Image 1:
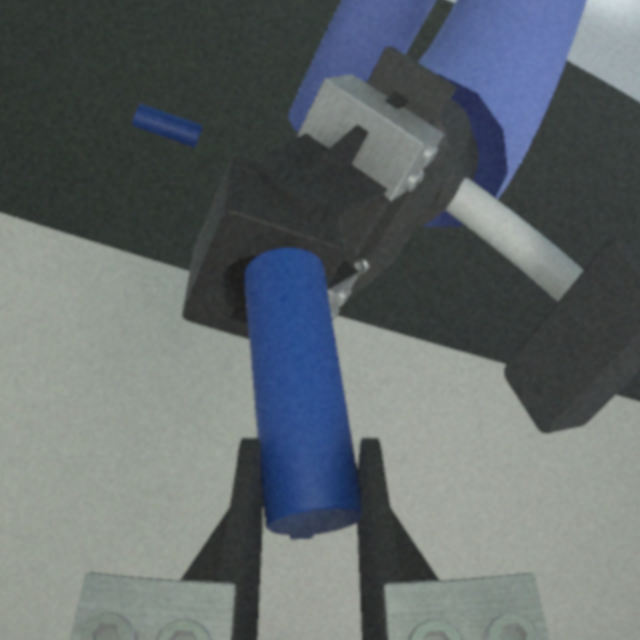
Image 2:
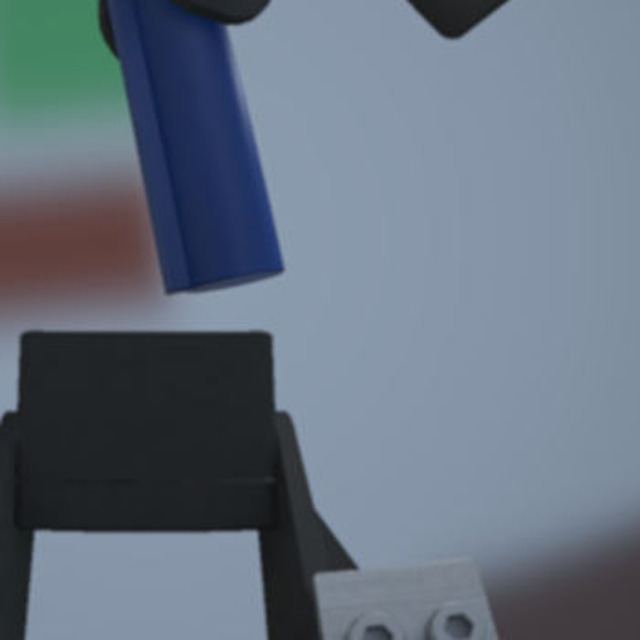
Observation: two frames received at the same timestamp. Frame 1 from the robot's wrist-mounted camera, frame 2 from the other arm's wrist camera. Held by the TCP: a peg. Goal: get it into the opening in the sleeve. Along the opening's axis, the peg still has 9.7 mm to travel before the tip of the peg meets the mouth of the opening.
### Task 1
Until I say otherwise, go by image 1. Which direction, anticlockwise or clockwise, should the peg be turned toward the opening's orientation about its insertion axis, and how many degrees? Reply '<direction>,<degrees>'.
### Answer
clockwise,12
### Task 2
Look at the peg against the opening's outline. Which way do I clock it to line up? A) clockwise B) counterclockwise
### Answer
A
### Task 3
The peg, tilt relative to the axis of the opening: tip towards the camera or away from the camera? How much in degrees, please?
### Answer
Towards, 14 degrees
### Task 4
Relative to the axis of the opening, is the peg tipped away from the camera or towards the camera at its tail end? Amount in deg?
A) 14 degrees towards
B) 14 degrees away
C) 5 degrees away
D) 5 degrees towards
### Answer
B
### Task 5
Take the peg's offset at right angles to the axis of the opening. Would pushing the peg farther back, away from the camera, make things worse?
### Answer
No
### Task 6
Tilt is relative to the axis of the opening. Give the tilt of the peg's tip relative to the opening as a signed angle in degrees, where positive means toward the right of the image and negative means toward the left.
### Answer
-5°
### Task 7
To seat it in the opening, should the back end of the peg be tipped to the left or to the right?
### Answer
left
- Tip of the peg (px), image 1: [284, 272]
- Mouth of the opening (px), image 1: [260, 287]
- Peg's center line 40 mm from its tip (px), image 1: [309, 478]
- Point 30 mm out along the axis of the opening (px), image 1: [256, 396]
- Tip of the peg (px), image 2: [234, 282]
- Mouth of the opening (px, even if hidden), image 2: [146, 351]
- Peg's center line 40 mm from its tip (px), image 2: [178, 28]
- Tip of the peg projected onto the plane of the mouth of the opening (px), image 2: [236, 350]
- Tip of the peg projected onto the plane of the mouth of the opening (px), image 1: [283, 242]
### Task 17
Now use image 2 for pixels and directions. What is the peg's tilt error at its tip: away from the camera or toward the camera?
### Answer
The tip is off by 11° away from the camera.
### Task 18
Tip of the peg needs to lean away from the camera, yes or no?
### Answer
No
